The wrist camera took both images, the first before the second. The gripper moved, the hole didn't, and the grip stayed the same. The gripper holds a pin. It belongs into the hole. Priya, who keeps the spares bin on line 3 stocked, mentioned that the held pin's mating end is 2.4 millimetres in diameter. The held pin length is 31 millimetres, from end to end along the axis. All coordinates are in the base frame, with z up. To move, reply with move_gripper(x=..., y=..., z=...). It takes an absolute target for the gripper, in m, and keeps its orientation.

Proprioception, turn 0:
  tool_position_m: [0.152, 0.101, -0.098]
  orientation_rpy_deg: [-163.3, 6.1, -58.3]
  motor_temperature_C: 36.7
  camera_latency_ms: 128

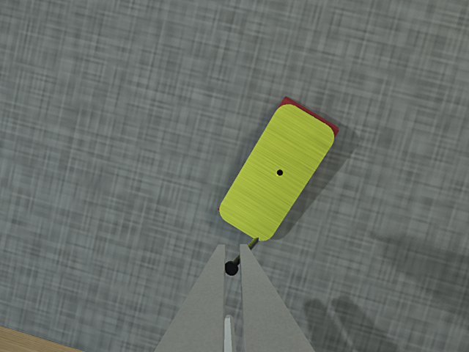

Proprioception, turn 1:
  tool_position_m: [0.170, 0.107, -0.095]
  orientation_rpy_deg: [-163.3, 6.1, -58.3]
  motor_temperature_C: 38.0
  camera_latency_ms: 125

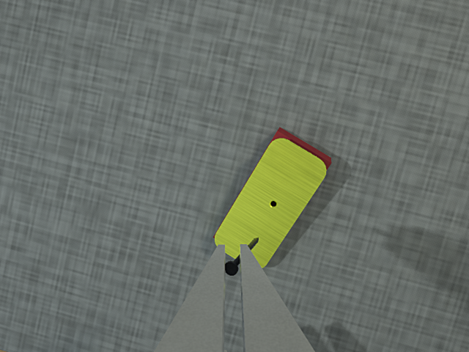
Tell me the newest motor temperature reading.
38.0 C

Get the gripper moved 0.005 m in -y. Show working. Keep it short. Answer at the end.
Now at [0.170, 0.107, -0.095]
Move by [0.000, -0.005, 0.000]
x: 0.170 + 0.000 = 0.170
y: 0.107 - 0.005 = 0.102
z: -0.095 + 0.000 = -0.095
Answer: move_gripper(x=0.170, y=0.102, z=-0.095)
